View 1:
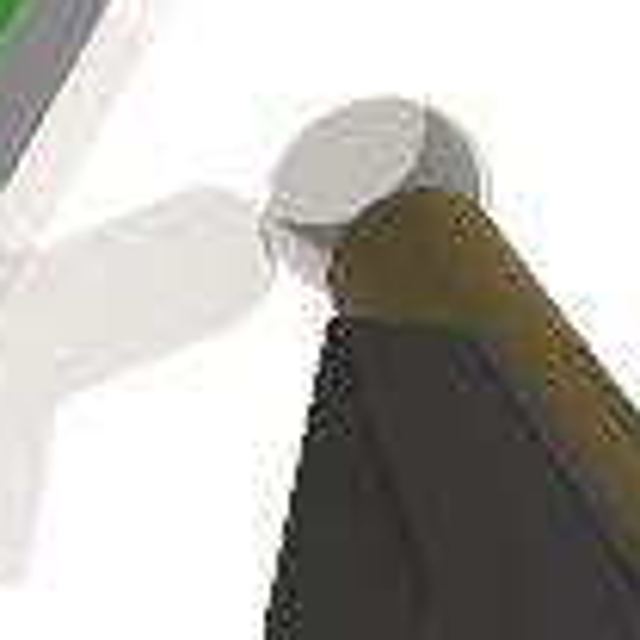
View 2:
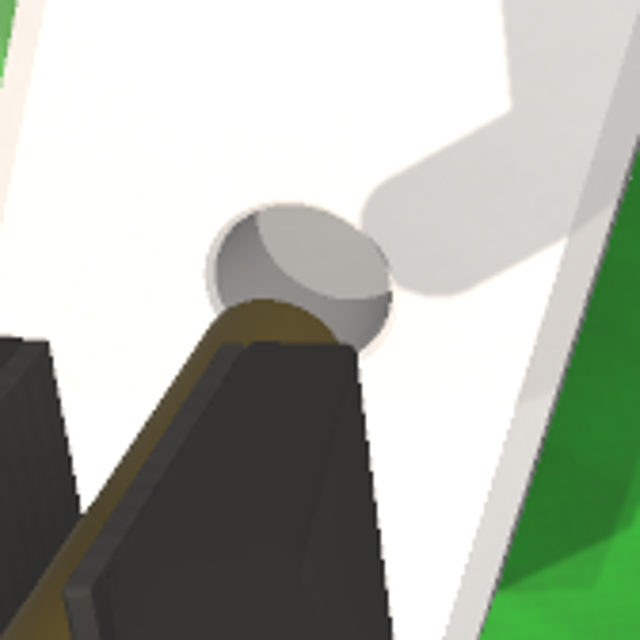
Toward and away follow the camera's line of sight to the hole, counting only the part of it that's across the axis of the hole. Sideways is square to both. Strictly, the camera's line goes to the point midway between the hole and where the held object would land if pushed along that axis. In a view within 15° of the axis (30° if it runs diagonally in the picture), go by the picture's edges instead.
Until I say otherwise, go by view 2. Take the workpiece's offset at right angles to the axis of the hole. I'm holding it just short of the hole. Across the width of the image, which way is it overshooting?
To the right.
